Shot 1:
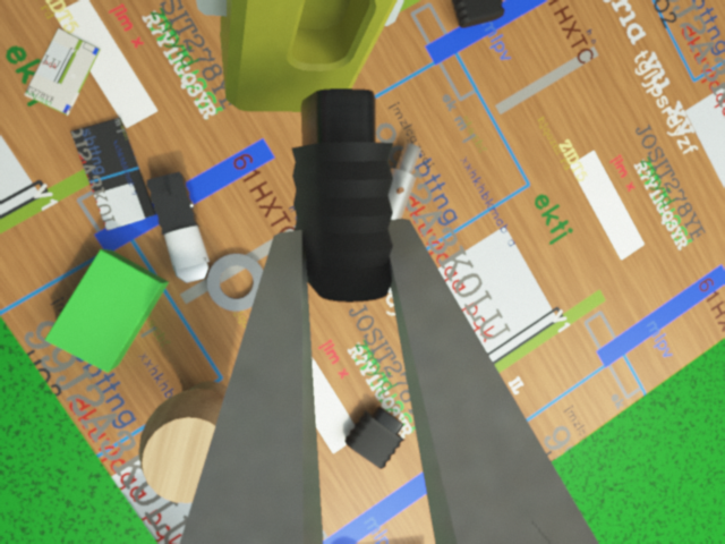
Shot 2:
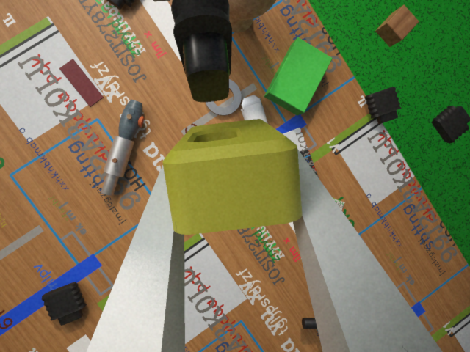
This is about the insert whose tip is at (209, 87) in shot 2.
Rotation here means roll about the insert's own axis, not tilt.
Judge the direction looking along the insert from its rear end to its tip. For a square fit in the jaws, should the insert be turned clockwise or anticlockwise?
anticlockwise
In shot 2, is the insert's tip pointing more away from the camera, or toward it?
toward
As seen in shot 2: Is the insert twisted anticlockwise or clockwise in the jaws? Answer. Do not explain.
anticlockwise
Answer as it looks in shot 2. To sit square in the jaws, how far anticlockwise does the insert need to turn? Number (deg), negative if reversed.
-13
